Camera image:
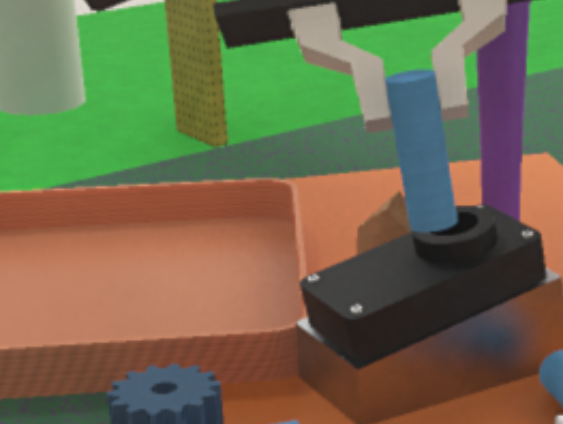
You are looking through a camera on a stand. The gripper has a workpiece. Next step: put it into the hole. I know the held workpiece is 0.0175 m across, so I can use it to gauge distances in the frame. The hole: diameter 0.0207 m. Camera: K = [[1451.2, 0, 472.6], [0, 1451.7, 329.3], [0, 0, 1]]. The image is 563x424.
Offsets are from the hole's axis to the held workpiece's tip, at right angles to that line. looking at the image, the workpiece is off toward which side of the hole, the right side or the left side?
the left side
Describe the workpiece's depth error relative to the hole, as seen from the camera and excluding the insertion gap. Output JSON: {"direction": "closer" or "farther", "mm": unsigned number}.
{"direction": "closer", "mm": 35.6}
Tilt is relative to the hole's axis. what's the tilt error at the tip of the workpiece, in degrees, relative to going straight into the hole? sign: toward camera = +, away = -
+8°
